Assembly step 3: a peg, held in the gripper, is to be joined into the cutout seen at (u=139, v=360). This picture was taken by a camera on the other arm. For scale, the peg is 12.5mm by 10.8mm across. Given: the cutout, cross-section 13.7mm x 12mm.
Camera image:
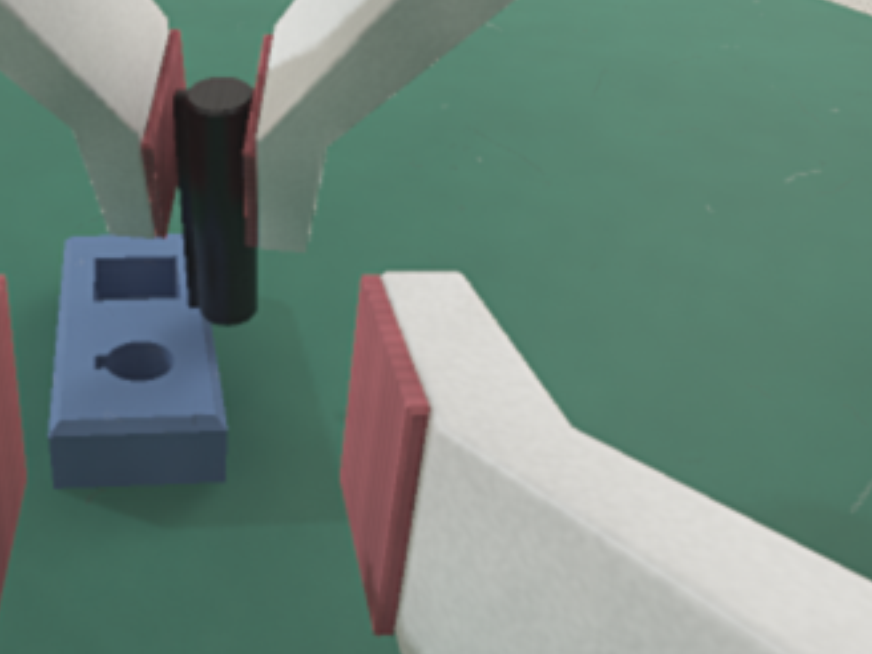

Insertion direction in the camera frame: [0.00, 0.82, 0.57]

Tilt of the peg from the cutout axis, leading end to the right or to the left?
Right
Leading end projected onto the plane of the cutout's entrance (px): (228, 321)
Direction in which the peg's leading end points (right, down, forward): [0.06, 0.71, 0.70]

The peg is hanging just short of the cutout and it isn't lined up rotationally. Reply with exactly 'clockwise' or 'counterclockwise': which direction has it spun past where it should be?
clockwise

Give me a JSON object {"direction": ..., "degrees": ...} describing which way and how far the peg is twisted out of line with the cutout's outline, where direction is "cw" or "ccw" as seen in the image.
{"direction": "cw", "degrees": 14}

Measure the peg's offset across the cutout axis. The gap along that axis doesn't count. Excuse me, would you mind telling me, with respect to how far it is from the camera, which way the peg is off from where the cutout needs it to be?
Too far from the camera

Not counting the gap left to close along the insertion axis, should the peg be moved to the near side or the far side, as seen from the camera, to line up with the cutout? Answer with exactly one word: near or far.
near
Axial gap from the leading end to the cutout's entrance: 0.28 cm
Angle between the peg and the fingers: 15 degrees
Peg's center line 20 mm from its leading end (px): (224, 219)
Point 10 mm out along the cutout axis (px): (138, 311)

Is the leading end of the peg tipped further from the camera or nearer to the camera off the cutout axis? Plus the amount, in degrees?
10 degrees further
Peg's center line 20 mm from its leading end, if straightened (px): (231, 207)
